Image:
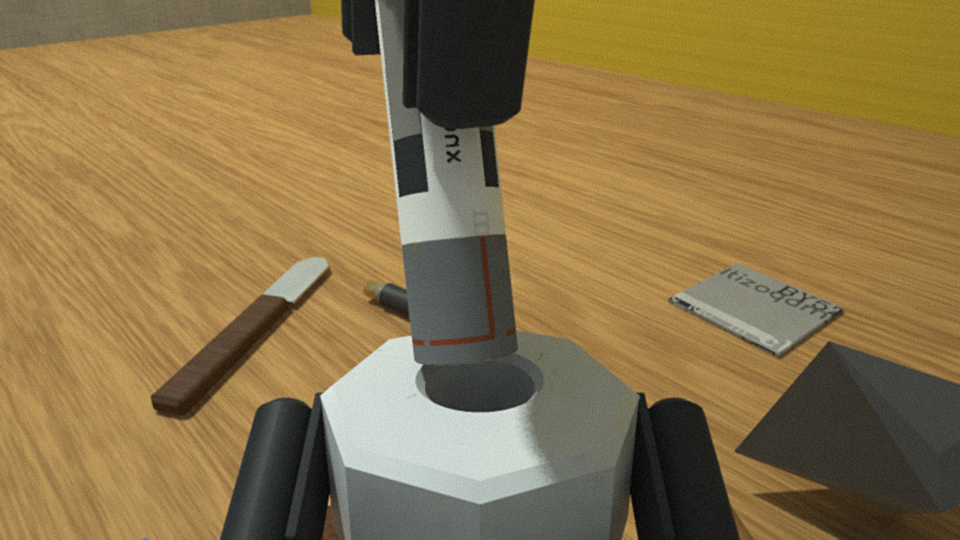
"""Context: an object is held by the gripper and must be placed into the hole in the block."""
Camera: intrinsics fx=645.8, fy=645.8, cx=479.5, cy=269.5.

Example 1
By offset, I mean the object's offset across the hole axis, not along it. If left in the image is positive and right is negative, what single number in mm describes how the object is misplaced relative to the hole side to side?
+2 mm

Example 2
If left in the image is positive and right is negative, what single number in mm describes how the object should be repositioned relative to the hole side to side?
-2 mm

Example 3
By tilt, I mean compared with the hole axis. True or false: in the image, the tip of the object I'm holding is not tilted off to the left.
True

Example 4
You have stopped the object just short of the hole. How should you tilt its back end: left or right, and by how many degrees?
Right, 6°

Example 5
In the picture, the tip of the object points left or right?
right

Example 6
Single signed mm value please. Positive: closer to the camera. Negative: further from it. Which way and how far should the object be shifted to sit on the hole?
2

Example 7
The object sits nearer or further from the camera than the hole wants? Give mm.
Further, 2 mm.

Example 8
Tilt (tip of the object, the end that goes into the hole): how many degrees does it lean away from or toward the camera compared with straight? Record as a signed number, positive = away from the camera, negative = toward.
-19°

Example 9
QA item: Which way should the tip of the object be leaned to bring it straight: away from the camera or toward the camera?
The tip should be leaned 19° away from the camera.
